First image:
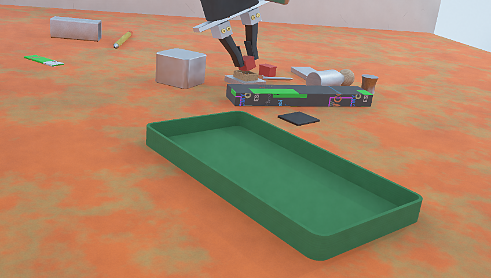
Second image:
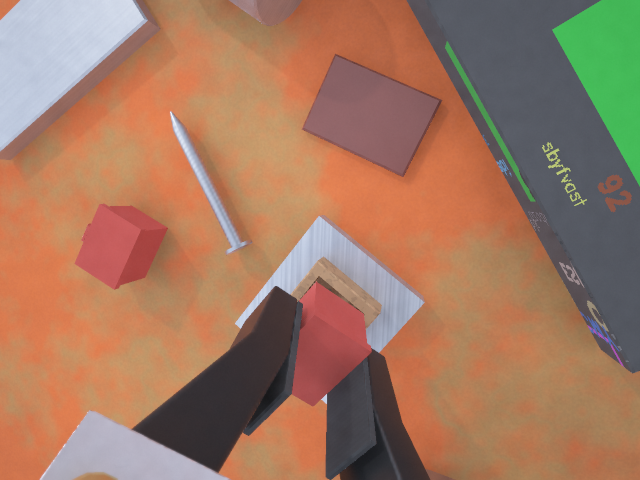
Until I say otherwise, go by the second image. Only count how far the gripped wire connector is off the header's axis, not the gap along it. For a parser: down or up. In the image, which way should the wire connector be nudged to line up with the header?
down
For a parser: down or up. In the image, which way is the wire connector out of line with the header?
up
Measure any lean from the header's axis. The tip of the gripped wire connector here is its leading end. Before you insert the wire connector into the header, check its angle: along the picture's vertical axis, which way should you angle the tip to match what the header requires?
Down
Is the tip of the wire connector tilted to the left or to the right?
The tip is tilted to the left.
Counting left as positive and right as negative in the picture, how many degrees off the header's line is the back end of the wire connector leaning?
-9°
